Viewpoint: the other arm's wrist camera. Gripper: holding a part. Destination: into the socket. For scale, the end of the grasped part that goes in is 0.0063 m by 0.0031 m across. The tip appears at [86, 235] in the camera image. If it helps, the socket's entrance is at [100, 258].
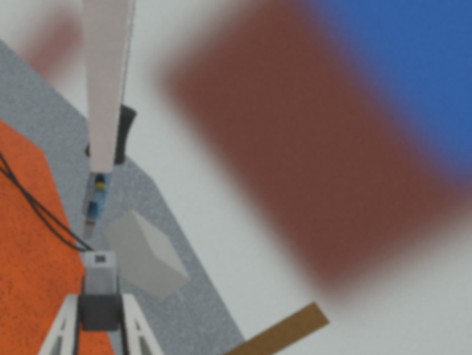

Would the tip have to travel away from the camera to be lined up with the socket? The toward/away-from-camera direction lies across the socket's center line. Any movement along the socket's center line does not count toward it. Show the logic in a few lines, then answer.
Tip at [86, 235], socket at [100, 258]
Gap along the axis ≈ 5.5 mm
Pushed straight in, it lands at [87, 250]
Its miss has a component of 8.8 px away from the camera
Scale that way ≈ 1.12 px/mm
Offset = 8.8 / 1.12 = 7.9 mm
Final answer: No

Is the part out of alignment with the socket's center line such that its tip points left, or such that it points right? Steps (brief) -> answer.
Tip at [86, 235]
20 mm back along its center line: [99, 182]
If it were straight, that would be at [86, 178]
The difference has a component of 12.7 px right
At about 3.05 px/mm, that's 12.7 / 3.05 = 4.2 mm
Its back end leans asin(4.2 / 20) = 12° that way, so its tip points left
Final answer: Left

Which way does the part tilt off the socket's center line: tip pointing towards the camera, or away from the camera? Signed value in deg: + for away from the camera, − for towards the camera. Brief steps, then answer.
If it were straight, the part would be seen about 70° from end-on
It's seen about 62° from end-on
Its back end leans 70 - 62 = 8° towards the camera, so its tip points away from the camera
Final answer: 8

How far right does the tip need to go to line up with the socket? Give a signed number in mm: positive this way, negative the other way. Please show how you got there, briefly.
Tip at [86, 235], socket at [100, 258]
Gap along the axis ≈ 5.5 mm
Pushed straight in, it lands at [87, 250]
Its miss has a component of 13.1 px left
Scale that way ≈ 2.87 px/mm
Offset = 13.1 / 2.87 = 4.6 mm
Final answer: 4.6

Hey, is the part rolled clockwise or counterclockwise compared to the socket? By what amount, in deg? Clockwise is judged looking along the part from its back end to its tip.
Unclear from this view: probably between 5° clockwise and 29° counterclockwise. I'd look again from closer, or from another side.
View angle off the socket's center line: 67°
